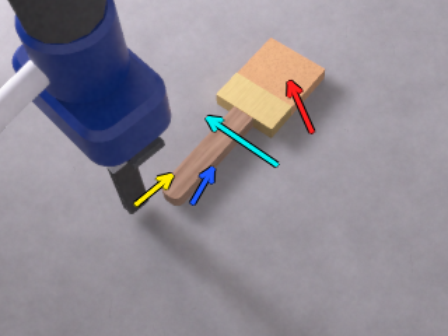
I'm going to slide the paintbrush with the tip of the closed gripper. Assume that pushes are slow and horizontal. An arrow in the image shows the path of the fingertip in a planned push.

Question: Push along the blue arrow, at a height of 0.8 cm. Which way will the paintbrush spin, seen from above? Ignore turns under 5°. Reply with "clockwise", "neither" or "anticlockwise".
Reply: neither
